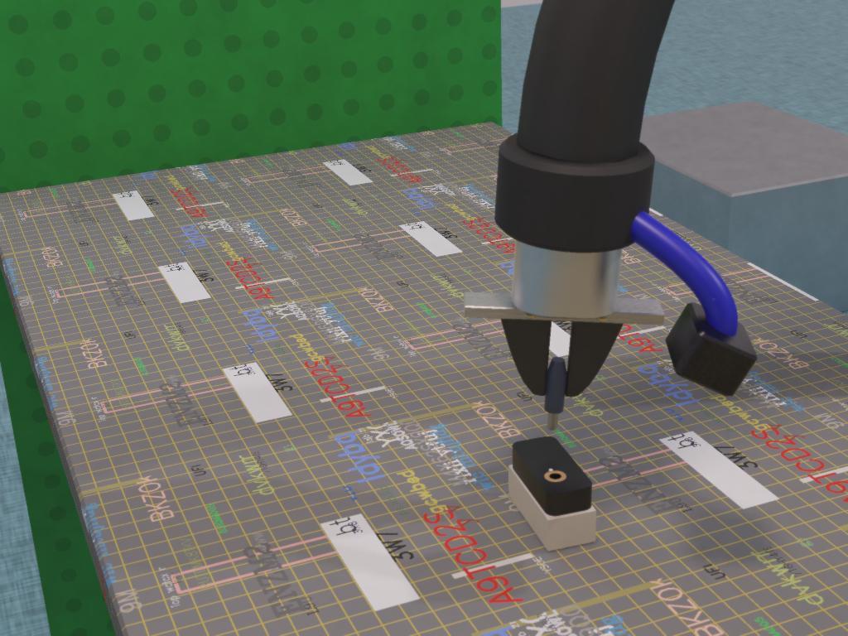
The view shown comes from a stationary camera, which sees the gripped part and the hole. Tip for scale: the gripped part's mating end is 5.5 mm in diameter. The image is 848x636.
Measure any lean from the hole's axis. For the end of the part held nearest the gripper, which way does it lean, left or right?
right

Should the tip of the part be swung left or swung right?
It should be swung right.

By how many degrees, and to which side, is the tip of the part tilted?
4.1° to the left

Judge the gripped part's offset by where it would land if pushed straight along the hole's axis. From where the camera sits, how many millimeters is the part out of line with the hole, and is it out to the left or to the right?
1.8 mm, to the left

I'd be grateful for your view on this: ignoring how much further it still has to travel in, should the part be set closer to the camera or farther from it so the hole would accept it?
closer

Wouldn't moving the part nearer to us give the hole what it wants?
Yes

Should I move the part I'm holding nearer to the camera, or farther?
I should move it nearer.
